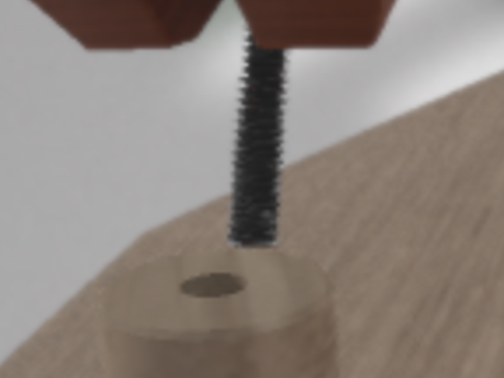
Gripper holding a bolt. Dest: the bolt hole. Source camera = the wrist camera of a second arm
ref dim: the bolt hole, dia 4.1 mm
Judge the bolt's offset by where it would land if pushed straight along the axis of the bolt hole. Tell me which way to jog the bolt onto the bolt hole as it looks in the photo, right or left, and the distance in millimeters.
Left, 2.4 millimeters

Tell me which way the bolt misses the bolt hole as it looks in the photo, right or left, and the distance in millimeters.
Right, 2.4 millimeters

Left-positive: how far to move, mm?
2.4 mm

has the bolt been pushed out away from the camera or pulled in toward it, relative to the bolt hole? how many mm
pulled in toward the camera, 1.6 mm

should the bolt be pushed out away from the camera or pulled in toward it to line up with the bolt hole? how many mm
pushed out away from the camera, 1.6 mm

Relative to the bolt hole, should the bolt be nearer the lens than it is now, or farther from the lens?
Farther

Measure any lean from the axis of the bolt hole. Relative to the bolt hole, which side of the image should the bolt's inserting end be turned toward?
Right

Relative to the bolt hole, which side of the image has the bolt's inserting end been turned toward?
Left
